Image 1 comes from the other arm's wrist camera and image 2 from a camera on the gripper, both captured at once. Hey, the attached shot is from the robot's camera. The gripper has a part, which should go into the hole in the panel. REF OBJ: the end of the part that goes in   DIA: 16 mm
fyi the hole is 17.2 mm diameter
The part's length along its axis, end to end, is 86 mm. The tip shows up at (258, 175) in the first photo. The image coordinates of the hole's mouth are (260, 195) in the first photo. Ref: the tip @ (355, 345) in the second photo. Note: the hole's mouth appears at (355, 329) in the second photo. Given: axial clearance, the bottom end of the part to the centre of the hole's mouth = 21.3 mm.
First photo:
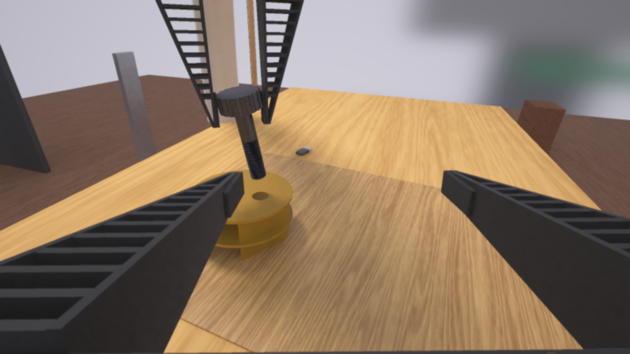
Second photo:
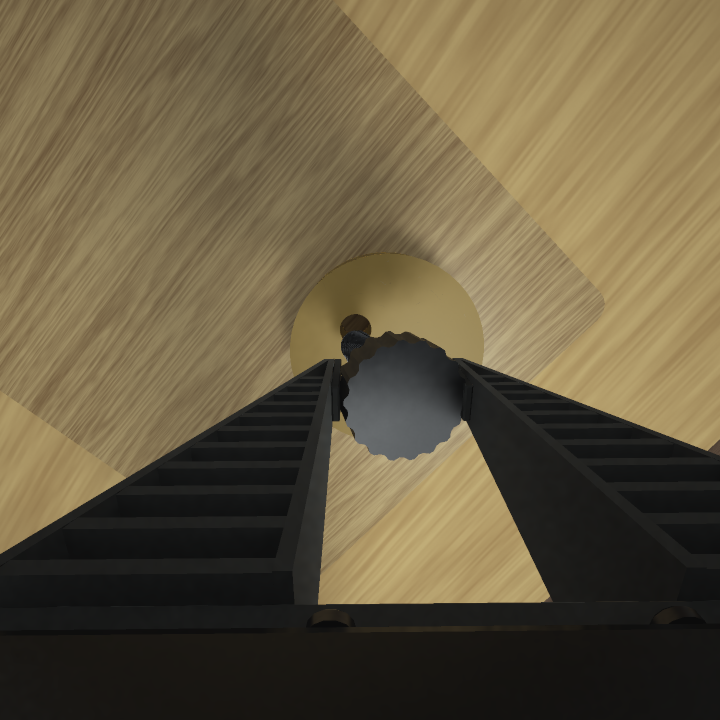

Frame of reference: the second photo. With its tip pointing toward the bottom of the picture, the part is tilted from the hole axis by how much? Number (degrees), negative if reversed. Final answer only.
2
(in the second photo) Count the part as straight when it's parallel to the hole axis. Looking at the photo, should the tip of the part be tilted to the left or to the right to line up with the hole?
To the right.
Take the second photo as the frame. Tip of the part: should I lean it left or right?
Right.
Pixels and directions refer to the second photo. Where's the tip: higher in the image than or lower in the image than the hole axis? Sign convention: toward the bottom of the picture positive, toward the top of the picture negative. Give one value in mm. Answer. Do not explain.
3.3
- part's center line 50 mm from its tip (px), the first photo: (247, 130)
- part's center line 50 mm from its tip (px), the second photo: (379, 371)
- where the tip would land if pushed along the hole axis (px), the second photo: (355, 335)
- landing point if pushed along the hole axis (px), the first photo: (259, 194)
